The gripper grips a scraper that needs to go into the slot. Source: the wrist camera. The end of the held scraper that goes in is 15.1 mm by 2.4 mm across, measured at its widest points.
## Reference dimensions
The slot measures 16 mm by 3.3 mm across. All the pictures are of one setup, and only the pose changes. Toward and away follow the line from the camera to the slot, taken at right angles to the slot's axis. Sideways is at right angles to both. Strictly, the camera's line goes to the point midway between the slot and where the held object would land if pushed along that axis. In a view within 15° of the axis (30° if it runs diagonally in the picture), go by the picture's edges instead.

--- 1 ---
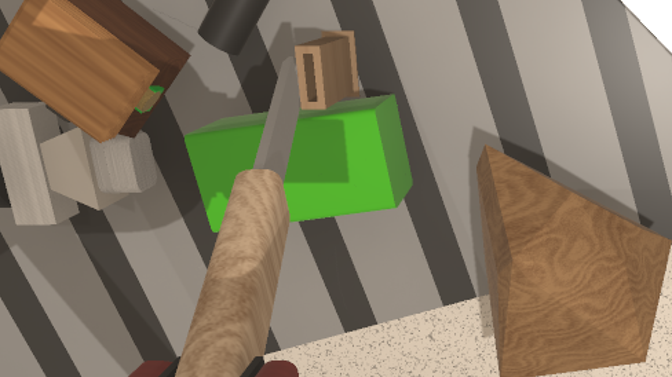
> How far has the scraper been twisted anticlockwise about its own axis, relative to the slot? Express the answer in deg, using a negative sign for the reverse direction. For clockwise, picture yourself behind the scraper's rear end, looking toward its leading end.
-0.5
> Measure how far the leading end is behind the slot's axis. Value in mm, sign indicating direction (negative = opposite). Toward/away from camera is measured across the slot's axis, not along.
-6
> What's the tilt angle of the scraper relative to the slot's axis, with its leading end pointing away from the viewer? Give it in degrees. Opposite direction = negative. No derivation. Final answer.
0.8
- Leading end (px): (294, 73)
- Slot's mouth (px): (310, 77)
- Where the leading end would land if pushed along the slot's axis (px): (321, 62)

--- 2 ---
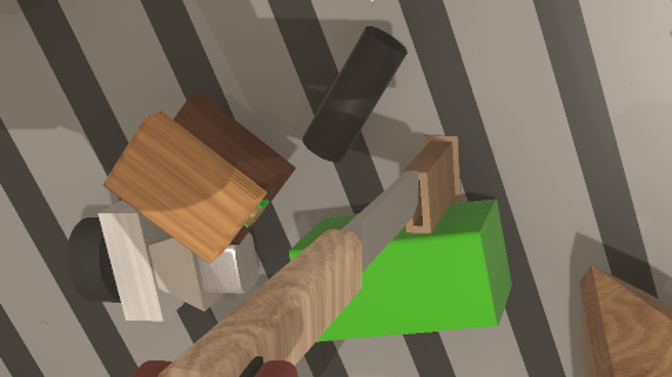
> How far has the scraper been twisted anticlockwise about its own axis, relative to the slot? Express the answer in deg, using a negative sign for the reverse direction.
-5.3
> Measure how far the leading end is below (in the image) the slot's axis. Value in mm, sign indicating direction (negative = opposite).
-6
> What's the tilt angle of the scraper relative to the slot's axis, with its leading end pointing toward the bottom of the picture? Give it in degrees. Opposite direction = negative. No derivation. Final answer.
1.5
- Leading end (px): (416, 187)
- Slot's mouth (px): (416, 203)
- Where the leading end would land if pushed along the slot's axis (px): (416, 187)
